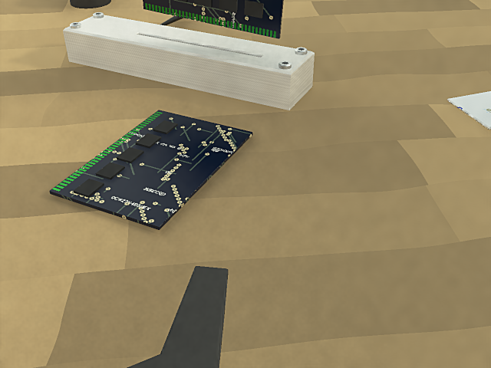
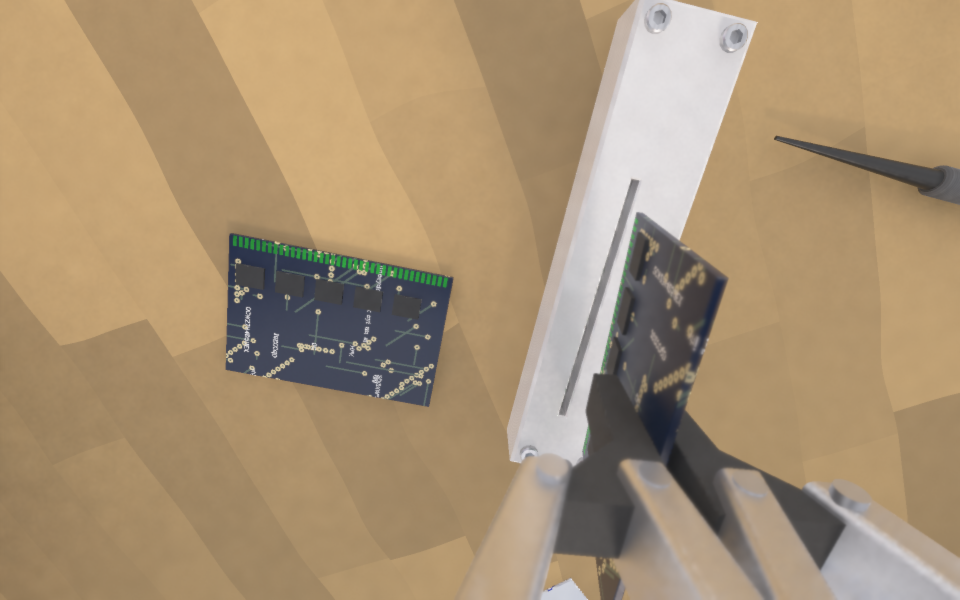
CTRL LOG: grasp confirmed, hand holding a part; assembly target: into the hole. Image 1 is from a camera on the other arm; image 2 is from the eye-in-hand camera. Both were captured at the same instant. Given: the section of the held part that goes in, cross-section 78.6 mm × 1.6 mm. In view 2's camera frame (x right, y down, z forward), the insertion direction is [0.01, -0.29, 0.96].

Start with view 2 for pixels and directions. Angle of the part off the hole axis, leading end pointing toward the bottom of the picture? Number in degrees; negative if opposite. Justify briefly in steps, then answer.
Leading end at (608, 346)
10 mm back along its center line: (614, 364)
If it were straight, that would be at (619, 361)
The difference has a component of 3.0 px toward the bottom of the picture
At about 3.41 px/mm, that's 3.0 / 3.41 = 0.9 mm
Its tail end leans asin(0.9 / 10) = 5° that way, so its leading end points toward the top of the picture
=> -5

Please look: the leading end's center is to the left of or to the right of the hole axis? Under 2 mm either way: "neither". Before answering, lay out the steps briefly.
Leading end at (608, 346), hole at (595, 308)
Gap along the axis ≈ 11.8 mm
Pushed straight in, it lands at (597, 332)
Its miss has a component of 3.8 px right
Scale that way ≈ 3.15 px/mm
Offset = 3.8 / 3.15 = 1.2 mm
=> neither

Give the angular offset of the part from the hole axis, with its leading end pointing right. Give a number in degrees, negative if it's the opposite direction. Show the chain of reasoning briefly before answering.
Leading end at (608, 346)
10 mm back along its center line: (614, 364)
If it were straight, that would be at (619, 361)
The difference has a component of 5.0 px left
At about 3.71 px/mm, that's 5.0 / 3.71 = 1.3 mm
Its tail end leans asin(1.3 / 10) = 7° that way, so its leading end points right
=> 7

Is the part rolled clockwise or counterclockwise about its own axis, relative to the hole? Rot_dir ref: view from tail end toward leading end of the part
Counterclockwise

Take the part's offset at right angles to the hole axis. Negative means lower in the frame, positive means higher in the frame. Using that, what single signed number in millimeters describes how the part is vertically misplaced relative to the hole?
-8.1 mm

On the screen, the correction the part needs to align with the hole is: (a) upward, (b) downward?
(a) upward
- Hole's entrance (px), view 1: (196, 44)
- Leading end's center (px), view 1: (210, 23)
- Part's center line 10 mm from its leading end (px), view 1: (209, 5)
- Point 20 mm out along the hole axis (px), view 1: (194, 7)
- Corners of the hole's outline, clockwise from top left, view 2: (631, 181), (639, 183), (566, 414), (559, 413)
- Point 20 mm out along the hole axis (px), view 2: (615, 330)
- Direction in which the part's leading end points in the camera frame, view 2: [0.14, -0.37, 0.92]
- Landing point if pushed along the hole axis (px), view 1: (210, 44)
